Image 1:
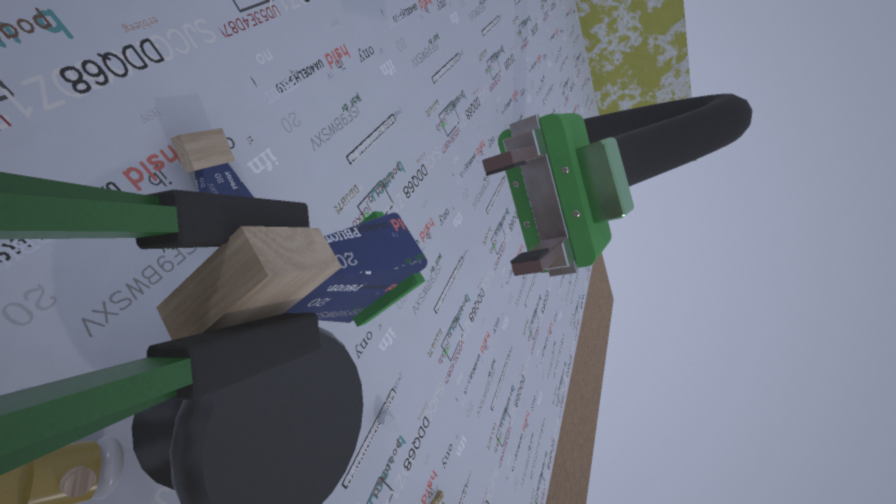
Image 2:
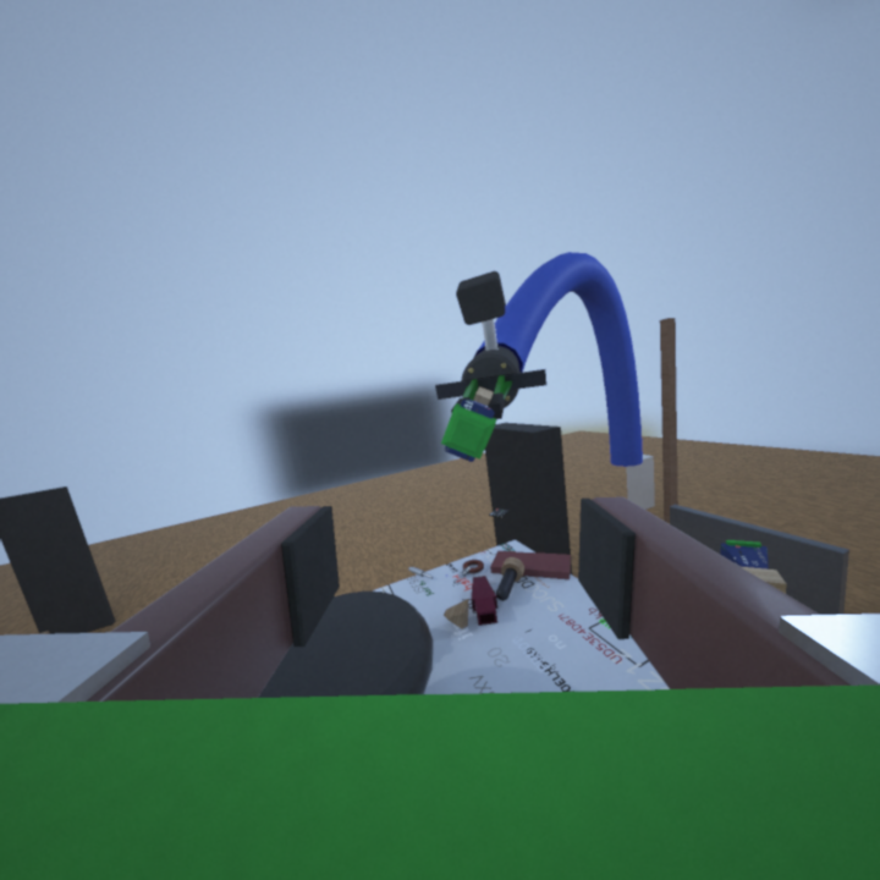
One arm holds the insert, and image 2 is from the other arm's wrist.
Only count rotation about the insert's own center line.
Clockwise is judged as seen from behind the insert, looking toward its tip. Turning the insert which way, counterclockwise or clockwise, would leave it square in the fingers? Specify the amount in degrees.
Clockwise, 30 degrees
